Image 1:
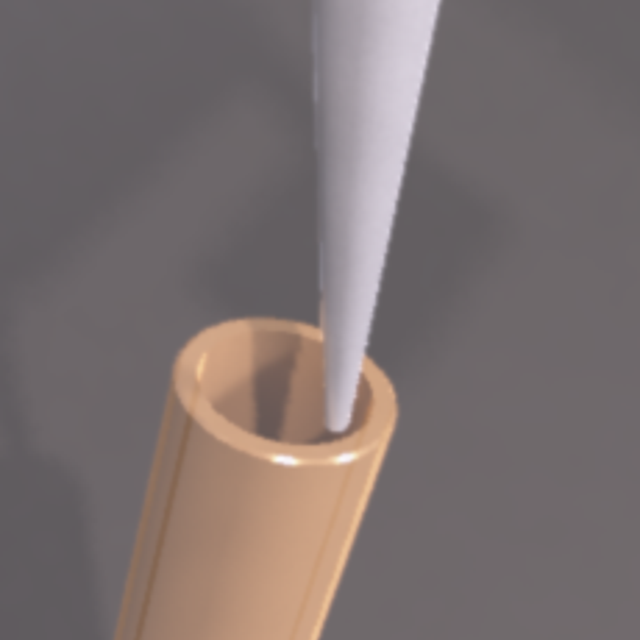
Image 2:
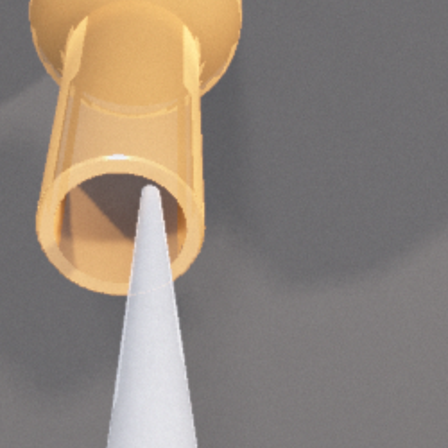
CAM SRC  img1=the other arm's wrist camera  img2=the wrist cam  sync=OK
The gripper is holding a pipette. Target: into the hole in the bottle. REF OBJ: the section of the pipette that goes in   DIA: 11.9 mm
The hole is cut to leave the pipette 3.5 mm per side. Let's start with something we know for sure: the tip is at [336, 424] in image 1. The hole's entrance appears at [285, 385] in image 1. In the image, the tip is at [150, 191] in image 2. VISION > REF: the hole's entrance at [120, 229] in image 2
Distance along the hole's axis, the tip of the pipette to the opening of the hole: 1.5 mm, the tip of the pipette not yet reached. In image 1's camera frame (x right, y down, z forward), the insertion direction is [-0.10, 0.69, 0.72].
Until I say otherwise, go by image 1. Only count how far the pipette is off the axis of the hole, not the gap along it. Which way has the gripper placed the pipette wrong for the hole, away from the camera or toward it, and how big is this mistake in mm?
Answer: Toward the camera, 5.8 mm.
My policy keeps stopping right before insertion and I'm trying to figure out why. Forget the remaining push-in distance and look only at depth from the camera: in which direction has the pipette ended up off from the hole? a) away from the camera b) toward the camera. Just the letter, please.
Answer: b
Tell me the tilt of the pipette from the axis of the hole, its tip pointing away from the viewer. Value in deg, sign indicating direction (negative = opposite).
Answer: -1
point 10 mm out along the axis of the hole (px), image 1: [307, 310]
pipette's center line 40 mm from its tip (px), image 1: [370, 51]
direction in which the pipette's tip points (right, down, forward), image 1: [0.06, 0.74, 0.67]
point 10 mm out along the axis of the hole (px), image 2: [117, 271]
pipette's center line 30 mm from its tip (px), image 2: [151, 364]
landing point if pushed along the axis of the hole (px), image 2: [150, 186]
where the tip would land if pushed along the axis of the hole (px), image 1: [332, 435]
